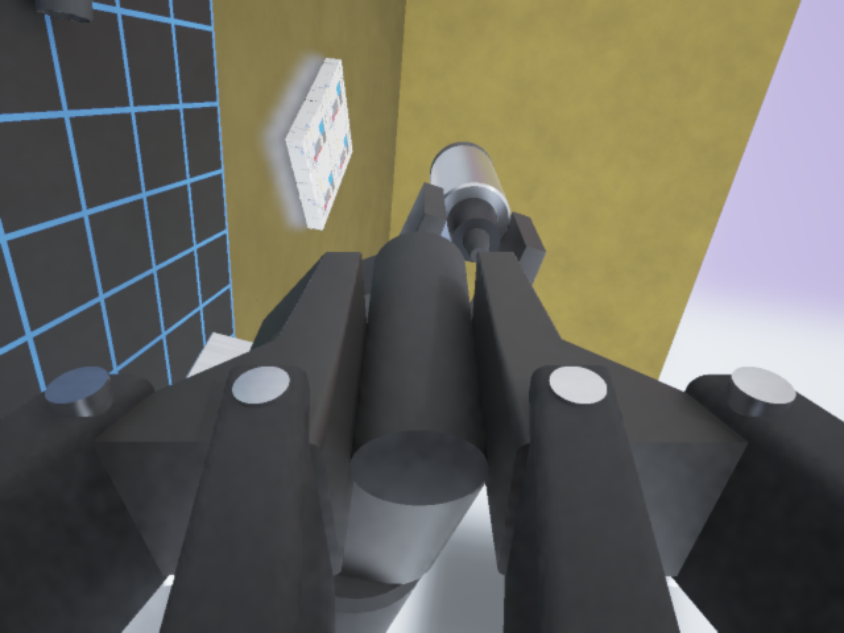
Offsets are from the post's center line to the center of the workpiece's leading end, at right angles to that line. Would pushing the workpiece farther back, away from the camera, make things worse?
No
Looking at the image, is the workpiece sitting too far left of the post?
Yes
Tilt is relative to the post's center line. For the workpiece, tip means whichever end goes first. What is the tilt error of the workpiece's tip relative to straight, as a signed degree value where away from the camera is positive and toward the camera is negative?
-7°
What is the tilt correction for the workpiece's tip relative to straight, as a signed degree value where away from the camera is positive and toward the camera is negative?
+7°
